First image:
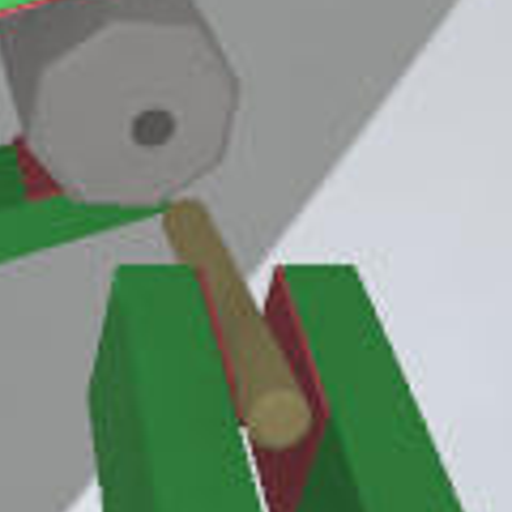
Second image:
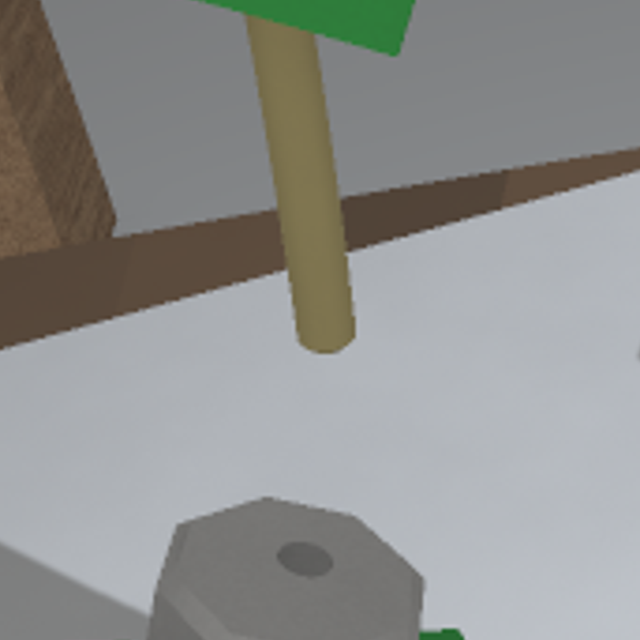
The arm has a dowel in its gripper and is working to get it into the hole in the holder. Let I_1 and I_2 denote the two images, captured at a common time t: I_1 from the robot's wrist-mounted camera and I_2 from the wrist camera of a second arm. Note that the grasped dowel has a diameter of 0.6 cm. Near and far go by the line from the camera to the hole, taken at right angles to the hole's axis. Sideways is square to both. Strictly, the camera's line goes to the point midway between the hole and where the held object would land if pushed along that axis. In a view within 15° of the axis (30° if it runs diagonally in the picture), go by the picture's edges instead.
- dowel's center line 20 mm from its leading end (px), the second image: (302, 163)
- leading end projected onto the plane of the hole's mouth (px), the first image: (141, 113)
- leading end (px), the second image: (327, 342)

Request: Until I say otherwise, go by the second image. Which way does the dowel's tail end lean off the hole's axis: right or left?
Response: left

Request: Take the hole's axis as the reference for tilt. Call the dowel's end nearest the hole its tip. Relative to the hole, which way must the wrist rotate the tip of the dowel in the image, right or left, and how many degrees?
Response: Left, 15 degrees
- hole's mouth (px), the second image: (305, 559)
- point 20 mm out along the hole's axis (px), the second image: (338, 402)
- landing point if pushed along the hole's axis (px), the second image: (283, 566)

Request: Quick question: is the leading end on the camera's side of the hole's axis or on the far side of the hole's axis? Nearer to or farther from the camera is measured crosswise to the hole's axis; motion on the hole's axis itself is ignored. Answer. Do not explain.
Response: camera's side
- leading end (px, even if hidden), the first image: (184, 218)

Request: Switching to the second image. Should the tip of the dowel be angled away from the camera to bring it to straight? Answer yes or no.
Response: no

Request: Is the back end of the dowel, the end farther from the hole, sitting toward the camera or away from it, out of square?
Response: Toward the camera
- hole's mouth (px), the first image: (153, 128)
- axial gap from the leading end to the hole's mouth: 27.7 mm
